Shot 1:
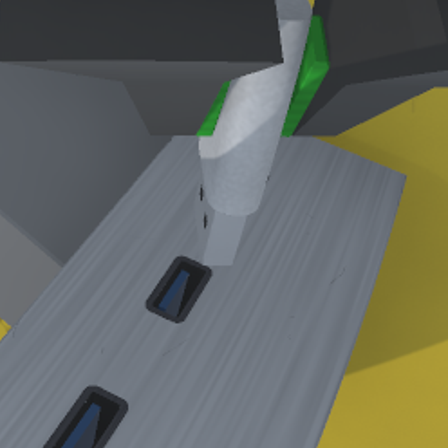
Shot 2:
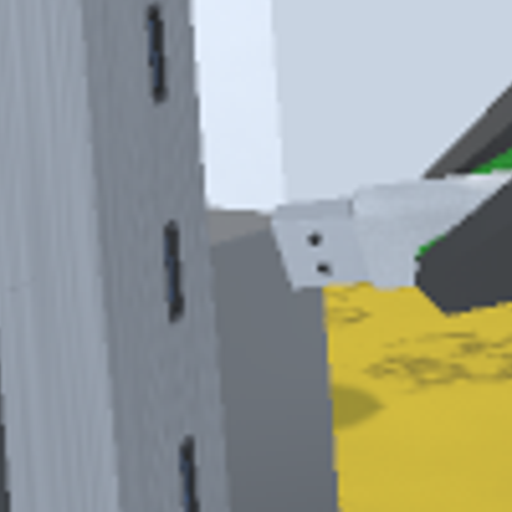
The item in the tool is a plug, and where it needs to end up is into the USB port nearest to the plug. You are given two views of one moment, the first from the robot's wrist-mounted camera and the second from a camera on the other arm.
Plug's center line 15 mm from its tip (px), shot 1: (231, 158)

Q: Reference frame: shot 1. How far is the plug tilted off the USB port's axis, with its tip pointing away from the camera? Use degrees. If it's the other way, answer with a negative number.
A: 5
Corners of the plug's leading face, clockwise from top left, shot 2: (274, 204), (296, 268), (291, 289), (269, 224)
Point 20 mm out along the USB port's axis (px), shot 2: (306, 270)
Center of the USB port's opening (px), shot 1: (179, 288)

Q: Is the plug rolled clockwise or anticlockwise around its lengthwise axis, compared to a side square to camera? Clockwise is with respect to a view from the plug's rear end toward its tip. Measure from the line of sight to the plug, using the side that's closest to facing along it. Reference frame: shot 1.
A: Anticlockwise
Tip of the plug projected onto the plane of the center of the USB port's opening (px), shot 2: (163, 248)
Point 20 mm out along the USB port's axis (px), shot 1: (203, 198)

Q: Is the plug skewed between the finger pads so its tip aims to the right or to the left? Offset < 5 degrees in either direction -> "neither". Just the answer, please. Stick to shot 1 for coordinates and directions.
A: neither
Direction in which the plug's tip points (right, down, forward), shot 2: [-0.94, 0.14, 0.31]
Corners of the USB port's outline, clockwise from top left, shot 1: (181, 260), (206, 271), (177, 318), (151, 305)
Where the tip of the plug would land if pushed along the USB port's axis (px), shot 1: (189, 312)
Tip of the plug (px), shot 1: (212, 234)

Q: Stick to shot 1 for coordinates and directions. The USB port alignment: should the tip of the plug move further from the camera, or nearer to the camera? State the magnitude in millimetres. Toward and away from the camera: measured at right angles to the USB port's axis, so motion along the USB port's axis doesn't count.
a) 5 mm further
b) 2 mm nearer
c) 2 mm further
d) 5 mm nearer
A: a

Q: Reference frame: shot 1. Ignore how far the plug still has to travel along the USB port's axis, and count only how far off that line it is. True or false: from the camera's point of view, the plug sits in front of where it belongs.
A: True

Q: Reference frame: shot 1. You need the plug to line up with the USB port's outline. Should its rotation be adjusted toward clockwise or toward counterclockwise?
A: It should be adjusted toward clockwise.

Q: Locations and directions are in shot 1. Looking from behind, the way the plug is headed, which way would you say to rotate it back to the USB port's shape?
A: Clockwise.
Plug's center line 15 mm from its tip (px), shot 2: (386, 236)
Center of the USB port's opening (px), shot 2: (173, 271)
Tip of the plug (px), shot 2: (283, 247)
